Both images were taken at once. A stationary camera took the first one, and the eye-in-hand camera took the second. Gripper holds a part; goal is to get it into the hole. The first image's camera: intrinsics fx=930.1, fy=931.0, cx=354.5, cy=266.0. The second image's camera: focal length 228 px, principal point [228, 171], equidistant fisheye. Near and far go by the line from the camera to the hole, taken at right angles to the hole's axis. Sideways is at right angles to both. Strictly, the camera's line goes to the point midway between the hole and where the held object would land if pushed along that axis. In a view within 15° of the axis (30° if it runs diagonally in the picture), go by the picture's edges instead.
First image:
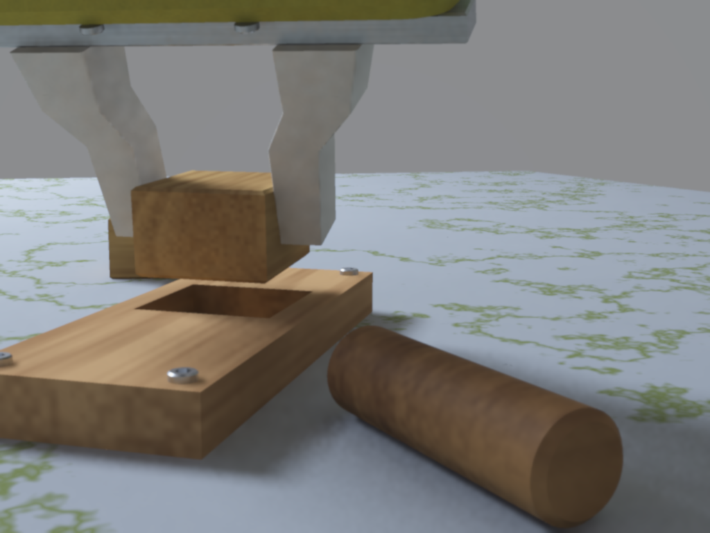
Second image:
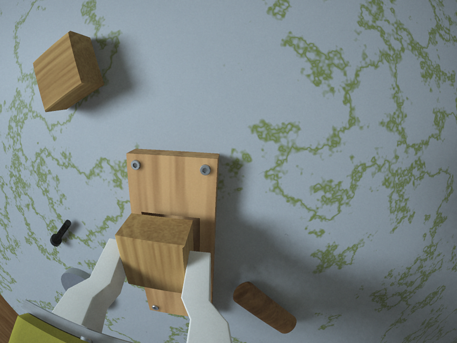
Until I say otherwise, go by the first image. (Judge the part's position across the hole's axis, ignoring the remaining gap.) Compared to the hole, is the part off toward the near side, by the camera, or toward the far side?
Toward the far side, 4.5 mm.
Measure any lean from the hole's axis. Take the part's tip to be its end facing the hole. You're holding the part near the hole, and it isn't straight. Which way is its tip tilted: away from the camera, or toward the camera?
away
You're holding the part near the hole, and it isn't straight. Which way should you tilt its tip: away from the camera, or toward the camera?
toward
